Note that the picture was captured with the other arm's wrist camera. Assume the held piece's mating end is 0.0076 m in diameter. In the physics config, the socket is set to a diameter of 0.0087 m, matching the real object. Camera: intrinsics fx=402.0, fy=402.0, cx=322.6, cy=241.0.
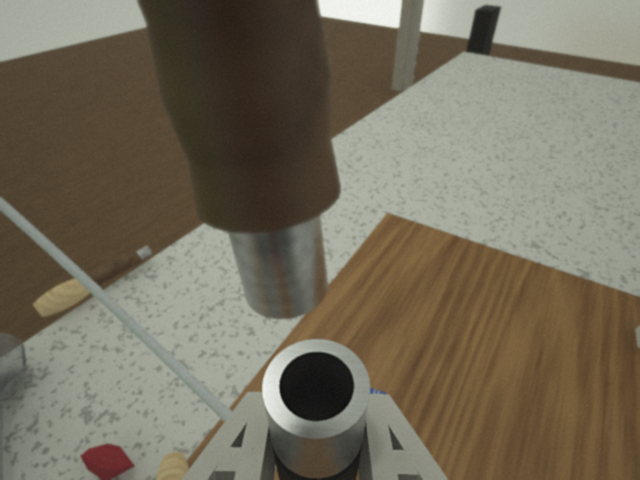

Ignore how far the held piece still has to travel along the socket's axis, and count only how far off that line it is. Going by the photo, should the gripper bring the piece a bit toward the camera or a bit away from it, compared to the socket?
A bit toward the camera, 0.9 mm.

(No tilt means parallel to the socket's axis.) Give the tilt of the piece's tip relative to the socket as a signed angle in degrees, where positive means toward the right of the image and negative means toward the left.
+5°

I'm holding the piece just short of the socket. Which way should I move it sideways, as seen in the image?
Right.

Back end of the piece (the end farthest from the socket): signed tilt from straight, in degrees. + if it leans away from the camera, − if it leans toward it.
7°

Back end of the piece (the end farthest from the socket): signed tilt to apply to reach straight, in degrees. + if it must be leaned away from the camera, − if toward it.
-7°

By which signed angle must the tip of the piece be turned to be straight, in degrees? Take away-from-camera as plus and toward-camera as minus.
+7°
